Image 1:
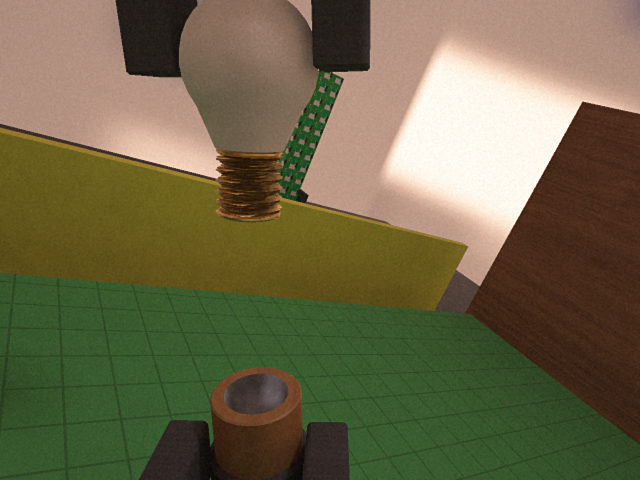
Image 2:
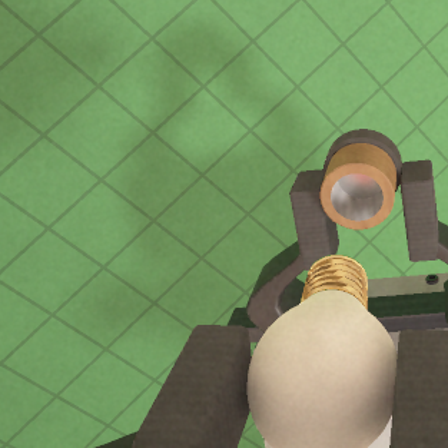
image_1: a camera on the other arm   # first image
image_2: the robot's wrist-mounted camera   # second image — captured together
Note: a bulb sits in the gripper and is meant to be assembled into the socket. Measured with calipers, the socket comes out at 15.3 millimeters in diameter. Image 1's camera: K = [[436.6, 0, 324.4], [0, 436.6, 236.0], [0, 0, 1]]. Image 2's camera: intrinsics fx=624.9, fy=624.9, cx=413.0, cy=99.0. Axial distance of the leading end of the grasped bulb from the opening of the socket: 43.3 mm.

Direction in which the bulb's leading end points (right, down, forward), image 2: [-0.05, -0.30, 0.95]
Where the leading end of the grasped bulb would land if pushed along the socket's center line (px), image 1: (258, 386)
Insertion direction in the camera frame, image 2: [0.01, -0.32, 0.95]
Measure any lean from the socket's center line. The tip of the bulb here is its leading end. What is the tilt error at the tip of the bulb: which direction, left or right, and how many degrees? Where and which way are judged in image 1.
Left, 3.7°
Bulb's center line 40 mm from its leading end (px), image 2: (319, 421)
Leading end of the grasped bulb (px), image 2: (337, 280)
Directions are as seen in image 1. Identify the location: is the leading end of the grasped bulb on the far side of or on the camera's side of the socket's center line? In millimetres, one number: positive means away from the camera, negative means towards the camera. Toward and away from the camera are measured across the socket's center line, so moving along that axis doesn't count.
2.1
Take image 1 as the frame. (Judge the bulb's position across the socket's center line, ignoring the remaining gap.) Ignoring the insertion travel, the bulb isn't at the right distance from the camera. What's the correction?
Bring it closer to the camera.
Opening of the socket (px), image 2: (357, 197)
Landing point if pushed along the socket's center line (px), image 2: (356, 190)
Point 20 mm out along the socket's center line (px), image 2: (349, 233)
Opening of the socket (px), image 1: (256, 392)
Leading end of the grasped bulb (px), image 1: (249, 214)
